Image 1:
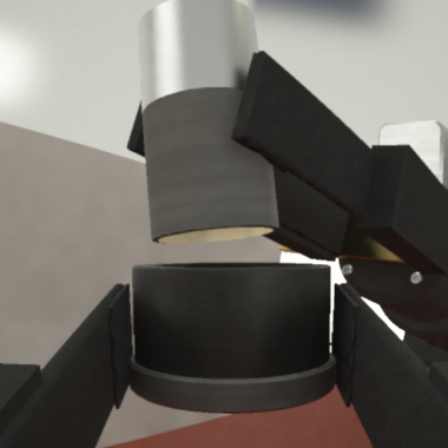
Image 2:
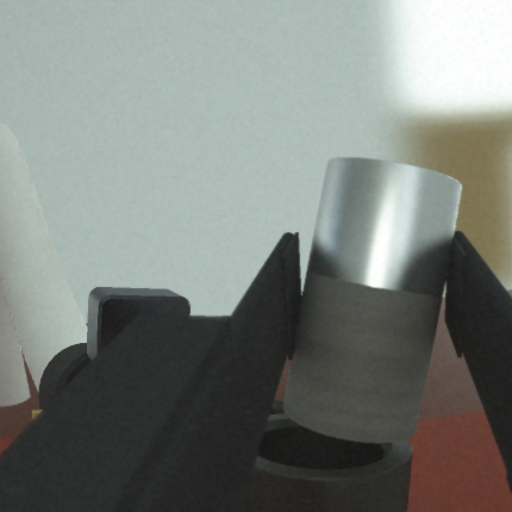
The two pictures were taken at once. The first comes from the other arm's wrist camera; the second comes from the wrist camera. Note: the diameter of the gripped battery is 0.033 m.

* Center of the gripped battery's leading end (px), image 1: (215, 236)
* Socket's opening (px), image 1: (231, 264)
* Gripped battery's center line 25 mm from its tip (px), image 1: (206, 142)
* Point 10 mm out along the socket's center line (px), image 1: (231, 223)
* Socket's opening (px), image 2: (317, 440)
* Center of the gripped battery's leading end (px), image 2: (349, 419)
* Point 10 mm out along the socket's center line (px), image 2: (318, 403)
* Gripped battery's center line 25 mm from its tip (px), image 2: (367, 321)
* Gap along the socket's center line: 7 mm
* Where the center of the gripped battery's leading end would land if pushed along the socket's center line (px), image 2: (347, 446)
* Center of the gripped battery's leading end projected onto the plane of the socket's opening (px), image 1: (215, 263)

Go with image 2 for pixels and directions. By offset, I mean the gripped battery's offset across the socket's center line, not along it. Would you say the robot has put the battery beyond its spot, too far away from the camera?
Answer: No

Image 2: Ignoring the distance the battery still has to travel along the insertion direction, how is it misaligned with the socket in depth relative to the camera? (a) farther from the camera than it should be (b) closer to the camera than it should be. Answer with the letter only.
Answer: b

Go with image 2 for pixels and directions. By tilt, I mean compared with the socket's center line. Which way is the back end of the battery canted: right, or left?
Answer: It's canted right.

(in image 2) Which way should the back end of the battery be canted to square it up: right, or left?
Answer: It should be canted left.

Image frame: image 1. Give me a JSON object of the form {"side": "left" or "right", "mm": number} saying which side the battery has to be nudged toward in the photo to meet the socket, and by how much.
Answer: {"side": "right", "mm": 4}

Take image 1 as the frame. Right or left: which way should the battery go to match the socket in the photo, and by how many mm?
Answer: Right, 4 mm
